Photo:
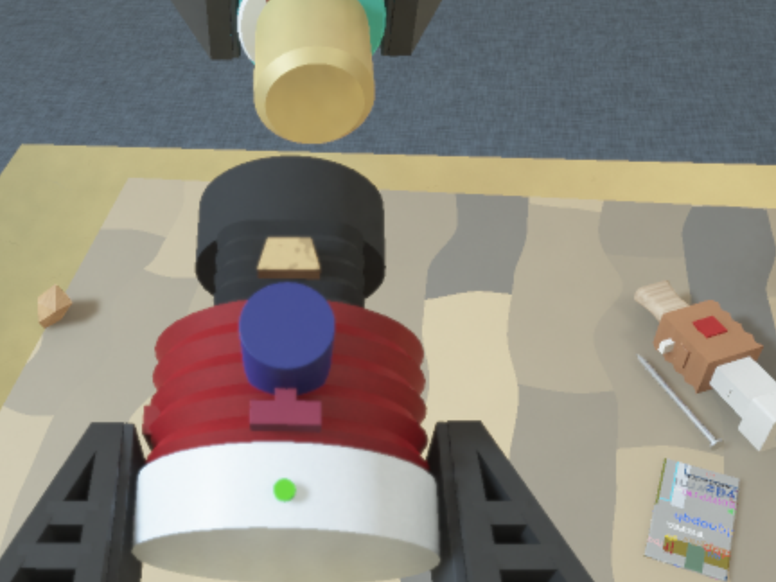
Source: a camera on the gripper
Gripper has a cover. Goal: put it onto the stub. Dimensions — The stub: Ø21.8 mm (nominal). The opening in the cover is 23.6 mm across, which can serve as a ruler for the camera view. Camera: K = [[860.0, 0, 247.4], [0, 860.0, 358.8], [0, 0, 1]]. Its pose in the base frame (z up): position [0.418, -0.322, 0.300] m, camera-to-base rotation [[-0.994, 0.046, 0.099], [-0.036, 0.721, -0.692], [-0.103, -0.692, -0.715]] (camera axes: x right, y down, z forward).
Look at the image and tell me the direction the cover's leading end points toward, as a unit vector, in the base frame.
[-0.04, -0.94, 0.35]
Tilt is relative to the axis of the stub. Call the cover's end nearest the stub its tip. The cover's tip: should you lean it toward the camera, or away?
away
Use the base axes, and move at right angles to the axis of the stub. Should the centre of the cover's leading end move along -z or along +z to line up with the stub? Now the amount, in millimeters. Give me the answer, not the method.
3.4 mm -z
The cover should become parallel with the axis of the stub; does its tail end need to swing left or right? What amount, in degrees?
1.9° right
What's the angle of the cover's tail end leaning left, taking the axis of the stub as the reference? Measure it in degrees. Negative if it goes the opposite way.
+1.9
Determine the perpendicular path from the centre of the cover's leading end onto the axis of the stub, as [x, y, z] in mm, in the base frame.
[-4.3, -0.6, -3.4]
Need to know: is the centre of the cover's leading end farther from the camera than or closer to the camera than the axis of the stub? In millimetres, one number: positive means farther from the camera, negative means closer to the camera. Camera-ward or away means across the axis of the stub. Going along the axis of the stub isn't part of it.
-3.3
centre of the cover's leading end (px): [291, 210]
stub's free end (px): [314, 105]
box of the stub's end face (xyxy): [265, 63, 364, 142]
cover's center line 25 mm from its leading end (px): [288, 355]
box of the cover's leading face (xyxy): [199, 154, 383, 256]
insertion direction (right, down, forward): [0.02, -0.83, 0.56]
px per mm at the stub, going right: 5.6
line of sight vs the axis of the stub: 39.7°
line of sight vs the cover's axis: 56.7°
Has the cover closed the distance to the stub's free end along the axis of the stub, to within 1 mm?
no
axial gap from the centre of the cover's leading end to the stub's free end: 28.9 mm
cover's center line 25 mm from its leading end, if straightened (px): [292, 339]
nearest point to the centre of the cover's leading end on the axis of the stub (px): [319, 224]
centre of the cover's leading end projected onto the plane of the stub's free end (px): [289, 91]
